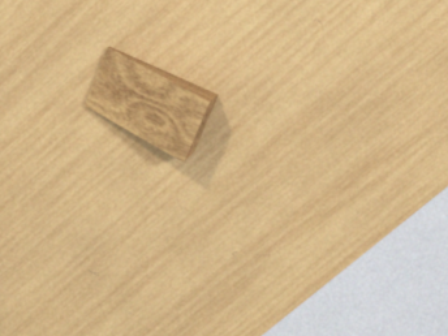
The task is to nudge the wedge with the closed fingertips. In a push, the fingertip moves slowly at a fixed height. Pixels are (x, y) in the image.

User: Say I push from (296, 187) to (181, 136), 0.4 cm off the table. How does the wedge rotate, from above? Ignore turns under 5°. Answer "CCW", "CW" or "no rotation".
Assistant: CW

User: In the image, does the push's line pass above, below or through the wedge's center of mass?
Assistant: Below it

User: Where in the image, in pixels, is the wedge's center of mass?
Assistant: (162, 108)

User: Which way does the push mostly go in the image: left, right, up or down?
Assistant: left
